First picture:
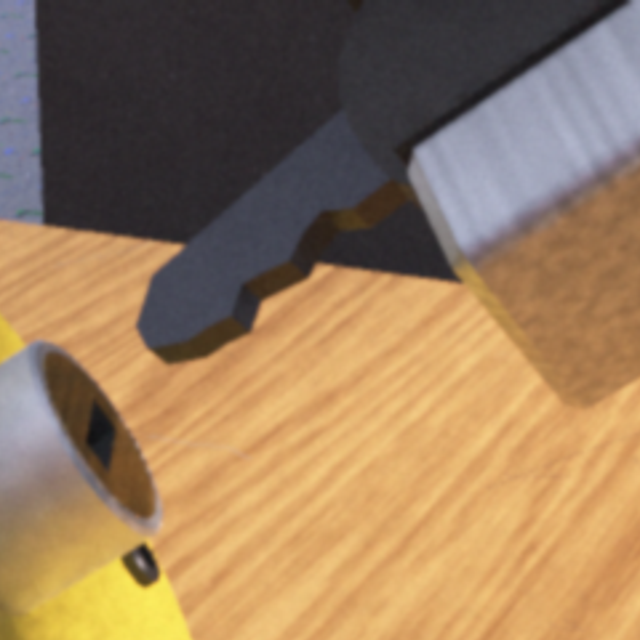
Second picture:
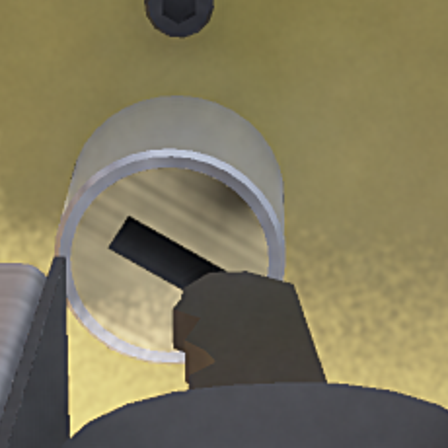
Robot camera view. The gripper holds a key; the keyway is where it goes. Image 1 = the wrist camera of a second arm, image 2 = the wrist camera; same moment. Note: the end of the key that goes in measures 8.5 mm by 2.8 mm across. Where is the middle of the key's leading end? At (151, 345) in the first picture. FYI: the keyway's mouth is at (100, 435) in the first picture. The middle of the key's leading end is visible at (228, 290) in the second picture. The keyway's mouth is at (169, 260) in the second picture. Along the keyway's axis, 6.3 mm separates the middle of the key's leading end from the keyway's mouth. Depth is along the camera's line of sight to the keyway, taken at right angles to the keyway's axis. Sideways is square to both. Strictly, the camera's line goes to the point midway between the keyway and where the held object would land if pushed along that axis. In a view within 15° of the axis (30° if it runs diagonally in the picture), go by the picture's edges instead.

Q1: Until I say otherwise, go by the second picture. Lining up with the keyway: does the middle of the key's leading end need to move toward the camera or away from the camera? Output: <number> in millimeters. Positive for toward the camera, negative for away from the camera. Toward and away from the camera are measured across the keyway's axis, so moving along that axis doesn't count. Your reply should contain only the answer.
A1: -1
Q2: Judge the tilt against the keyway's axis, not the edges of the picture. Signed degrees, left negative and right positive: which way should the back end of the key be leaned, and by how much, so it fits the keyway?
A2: -5°
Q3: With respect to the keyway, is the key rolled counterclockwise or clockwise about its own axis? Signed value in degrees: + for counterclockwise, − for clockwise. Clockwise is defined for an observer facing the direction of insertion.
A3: 32
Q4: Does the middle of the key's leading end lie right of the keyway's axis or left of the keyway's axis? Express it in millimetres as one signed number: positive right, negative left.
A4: 4
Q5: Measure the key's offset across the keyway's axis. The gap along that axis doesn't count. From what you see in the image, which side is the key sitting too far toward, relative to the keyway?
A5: The right
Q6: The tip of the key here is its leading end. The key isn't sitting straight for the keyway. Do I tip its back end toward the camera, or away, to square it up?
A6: Away
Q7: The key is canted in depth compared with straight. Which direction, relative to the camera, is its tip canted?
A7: Away from the camera
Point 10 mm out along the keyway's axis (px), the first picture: (211, 364)
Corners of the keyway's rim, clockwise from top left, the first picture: (93, 398), (116, 428), (108, 474), (84, 442)
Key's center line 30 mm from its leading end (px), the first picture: (476, 69)
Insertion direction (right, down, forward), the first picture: [-0.81, 0.46, 0.35]
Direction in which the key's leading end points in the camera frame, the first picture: [-0.74, 0.57, 0.35]
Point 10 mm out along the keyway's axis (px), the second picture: (162, 320)
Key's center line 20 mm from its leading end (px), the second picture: (256, 407)
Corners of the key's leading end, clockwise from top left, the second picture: (209, 272), (246, 271), (246, 308), (210, 310)
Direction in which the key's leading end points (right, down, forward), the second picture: [-0.11, -0.16, 0.98]
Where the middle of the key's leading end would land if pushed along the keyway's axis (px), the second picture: (229, 254)
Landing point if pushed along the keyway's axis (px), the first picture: (83, 390)
